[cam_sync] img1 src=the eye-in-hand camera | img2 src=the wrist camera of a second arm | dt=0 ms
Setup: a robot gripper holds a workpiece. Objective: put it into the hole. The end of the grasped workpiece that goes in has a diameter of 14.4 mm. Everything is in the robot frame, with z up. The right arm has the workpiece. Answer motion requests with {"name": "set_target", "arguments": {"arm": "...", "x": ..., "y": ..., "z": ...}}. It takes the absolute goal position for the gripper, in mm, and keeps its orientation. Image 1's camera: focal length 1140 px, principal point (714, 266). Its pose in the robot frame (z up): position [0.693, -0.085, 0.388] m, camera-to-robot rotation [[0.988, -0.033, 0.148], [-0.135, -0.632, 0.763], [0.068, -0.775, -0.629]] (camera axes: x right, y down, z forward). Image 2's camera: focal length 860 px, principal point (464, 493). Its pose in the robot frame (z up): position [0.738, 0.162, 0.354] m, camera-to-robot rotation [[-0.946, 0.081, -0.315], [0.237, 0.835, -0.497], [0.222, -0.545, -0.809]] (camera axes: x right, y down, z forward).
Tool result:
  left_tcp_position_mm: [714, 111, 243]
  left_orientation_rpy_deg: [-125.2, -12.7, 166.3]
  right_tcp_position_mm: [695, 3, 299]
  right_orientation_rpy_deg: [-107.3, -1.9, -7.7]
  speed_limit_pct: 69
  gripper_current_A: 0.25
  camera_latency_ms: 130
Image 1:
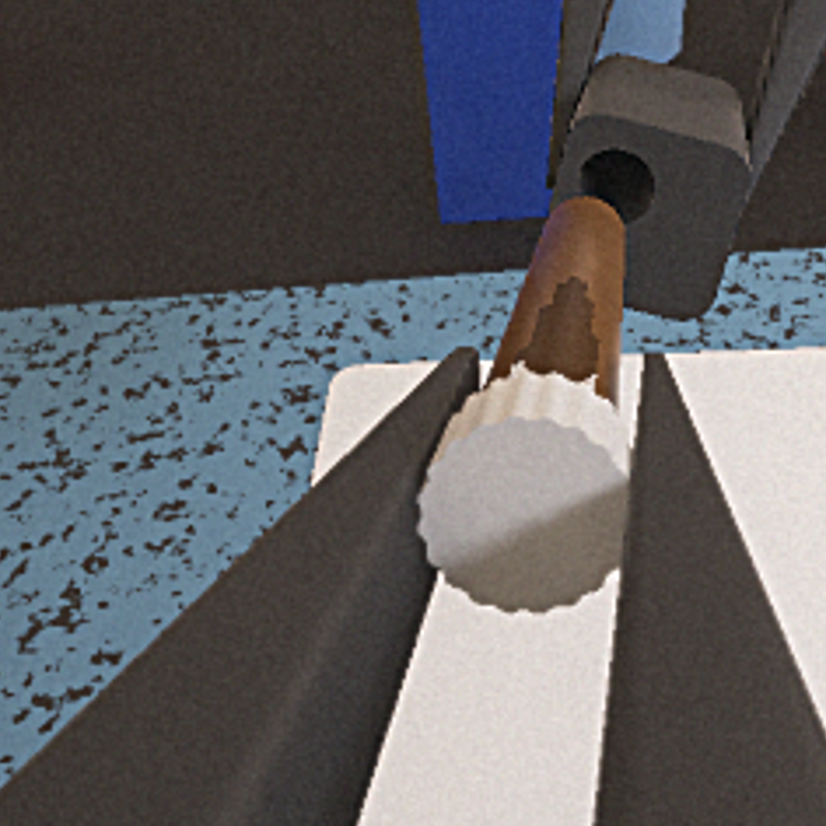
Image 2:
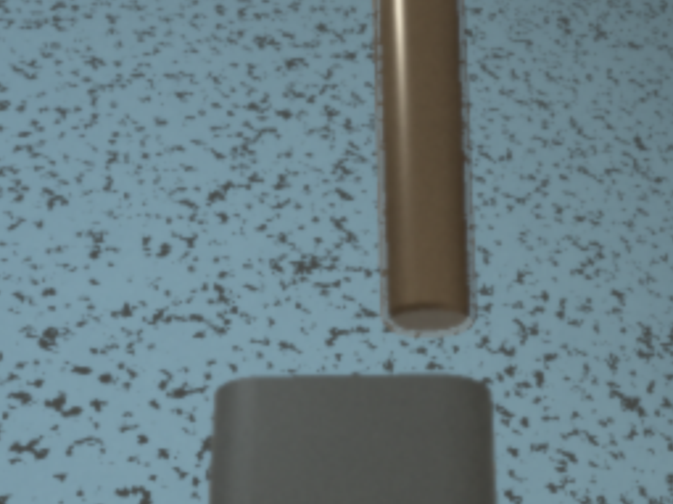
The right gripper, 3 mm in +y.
{"name": "set_target", "arguments": {"arm": "right", "x": 695, "y": 6, "z": 299}}
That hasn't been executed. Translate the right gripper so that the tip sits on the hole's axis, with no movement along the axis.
{"name": "set_target", "arguments": {"arm": "right", "x": 699, "y": 3, "z": 303}}
